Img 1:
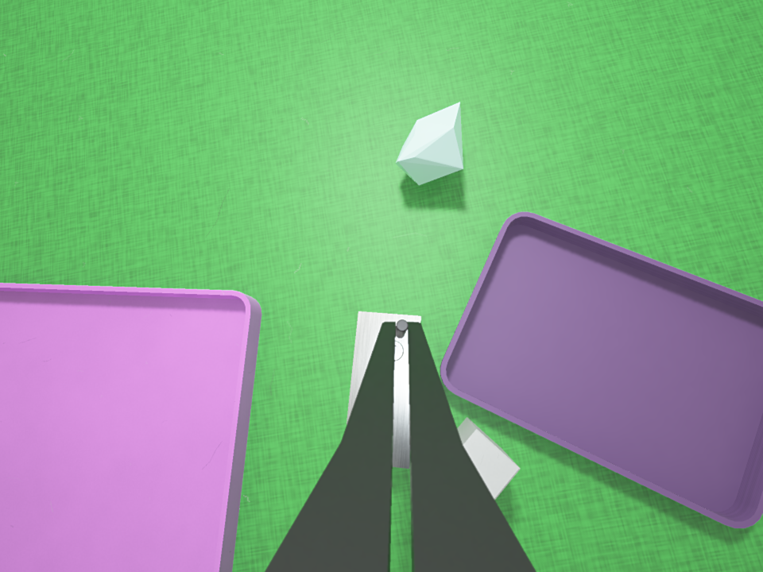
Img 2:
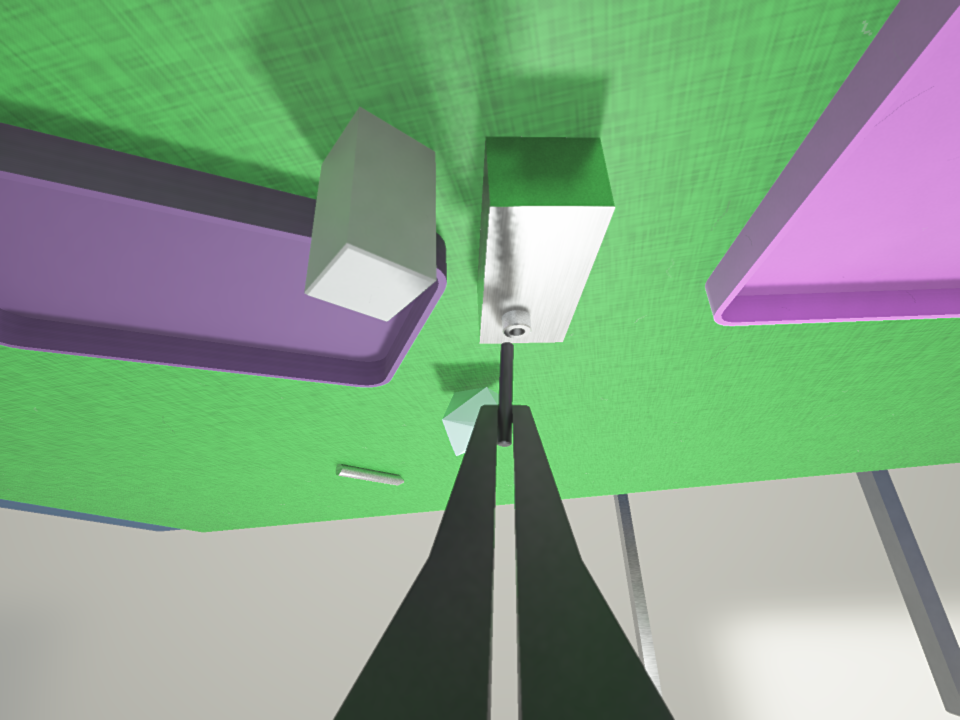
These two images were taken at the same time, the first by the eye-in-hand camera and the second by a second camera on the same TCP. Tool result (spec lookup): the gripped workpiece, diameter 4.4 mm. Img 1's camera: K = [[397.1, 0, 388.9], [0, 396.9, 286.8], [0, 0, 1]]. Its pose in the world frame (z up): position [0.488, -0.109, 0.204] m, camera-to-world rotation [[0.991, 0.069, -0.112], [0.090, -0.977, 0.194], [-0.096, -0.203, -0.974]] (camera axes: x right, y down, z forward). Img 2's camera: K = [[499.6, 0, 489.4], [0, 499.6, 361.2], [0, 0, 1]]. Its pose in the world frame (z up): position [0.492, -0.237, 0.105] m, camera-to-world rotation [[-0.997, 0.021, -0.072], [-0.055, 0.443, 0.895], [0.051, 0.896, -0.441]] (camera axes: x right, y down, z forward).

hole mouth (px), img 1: [393, 350]
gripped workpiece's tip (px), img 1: [400, 333]
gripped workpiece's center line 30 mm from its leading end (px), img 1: [401, 326]
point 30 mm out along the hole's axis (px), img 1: [385, 346]
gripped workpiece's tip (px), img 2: [507, 344]
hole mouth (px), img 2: [517, 331]
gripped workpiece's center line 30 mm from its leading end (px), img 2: [504, 433]
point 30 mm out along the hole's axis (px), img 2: [525, 423]
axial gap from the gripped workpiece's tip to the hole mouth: 0.3 mm
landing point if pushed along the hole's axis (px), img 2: [507, 343]
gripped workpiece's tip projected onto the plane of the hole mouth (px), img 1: [400, 333]
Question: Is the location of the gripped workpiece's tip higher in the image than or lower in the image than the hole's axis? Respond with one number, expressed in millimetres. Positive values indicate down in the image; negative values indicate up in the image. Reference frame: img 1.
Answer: -7.4
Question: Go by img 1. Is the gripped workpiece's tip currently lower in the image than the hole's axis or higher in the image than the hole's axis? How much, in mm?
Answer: higher, 7.4 mm
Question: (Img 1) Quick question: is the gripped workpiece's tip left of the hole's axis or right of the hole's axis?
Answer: right
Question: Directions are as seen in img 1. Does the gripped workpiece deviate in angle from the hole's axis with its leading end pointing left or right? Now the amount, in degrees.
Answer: left, 5.3 degrees
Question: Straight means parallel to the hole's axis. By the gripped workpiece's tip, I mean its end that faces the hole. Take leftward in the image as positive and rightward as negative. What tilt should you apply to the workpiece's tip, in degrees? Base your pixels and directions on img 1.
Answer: -5.3°
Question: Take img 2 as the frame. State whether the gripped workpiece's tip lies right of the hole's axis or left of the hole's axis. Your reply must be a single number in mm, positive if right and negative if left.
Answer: -3.5
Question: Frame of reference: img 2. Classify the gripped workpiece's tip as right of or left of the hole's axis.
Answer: left
